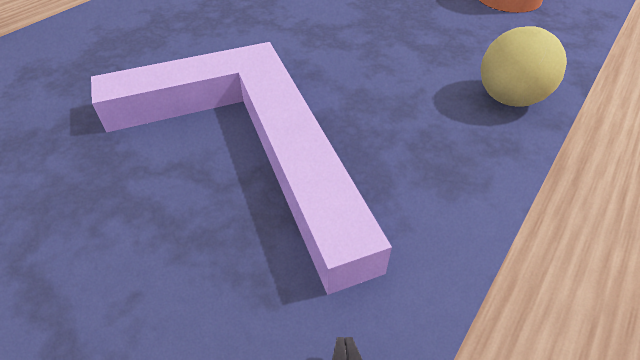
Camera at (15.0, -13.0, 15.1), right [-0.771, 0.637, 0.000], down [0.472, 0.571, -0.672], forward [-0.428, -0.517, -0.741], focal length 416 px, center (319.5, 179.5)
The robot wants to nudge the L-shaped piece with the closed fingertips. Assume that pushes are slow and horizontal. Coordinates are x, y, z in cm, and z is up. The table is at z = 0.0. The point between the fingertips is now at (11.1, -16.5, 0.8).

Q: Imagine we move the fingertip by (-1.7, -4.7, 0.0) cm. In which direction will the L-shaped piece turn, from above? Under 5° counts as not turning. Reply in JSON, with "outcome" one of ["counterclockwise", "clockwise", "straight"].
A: {"outcome": "straight"}
